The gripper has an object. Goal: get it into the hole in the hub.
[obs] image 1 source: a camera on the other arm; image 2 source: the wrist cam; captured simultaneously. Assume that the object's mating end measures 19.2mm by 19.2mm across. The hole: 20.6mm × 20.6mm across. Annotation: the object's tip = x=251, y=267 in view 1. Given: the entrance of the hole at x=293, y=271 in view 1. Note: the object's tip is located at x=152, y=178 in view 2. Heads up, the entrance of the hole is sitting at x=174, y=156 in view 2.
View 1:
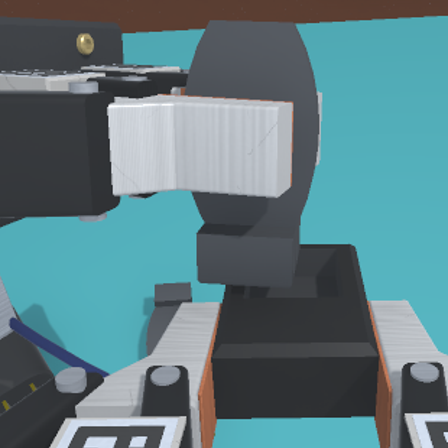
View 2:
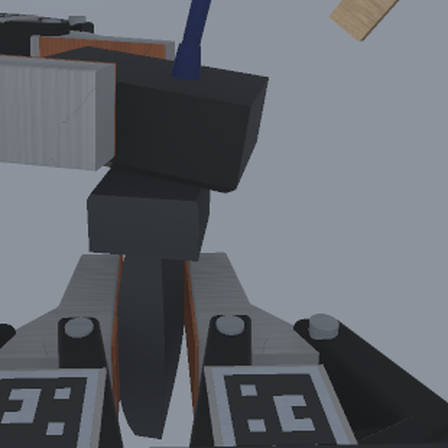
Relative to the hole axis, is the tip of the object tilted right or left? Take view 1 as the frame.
Left

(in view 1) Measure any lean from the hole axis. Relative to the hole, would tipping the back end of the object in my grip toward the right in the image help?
No

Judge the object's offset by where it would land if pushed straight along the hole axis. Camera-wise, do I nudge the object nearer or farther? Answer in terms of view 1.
farther

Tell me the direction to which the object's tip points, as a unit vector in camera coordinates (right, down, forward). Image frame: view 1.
[-0.03, 0.97, 0.26]

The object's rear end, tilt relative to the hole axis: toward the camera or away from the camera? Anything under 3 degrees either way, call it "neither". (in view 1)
Away

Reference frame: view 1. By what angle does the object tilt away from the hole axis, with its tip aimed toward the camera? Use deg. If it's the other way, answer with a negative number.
7

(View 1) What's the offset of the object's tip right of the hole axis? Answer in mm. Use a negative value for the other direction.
-9.1

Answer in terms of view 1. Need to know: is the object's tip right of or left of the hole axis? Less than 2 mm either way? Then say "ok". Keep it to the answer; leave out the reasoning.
Left

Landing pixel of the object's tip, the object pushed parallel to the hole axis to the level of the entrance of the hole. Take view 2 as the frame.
x=154, y=168

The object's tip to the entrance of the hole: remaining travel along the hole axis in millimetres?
1.9 mm

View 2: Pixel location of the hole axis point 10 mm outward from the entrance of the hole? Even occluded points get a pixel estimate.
x=167, y=202

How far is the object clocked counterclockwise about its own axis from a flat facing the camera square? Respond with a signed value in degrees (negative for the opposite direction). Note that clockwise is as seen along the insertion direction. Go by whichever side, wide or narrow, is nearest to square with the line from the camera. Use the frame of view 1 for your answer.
-9

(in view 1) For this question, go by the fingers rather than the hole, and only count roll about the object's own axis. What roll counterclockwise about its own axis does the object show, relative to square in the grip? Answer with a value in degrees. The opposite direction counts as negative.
12

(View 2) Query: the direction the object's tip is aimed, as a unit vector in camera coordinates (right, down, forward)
[-0.01, -0.96, -0.29]

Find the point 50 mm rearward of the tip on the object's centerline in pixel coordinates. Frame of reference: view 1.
x=253, y=29

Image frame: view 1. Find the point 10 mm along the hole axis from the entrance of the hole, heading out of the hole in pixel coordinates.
x=293, y=231

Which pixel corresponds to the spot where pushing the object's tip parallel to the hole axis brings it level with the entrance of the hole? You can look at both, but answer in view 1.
x=252, y=275

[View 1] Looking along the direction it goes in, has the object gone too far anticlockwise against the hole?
No

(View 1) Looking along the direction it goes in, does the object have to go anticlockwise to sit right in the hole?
Yes

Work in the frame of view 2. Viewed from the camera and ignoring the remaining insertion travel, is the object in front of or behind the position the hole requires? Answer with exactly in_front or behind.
in_front
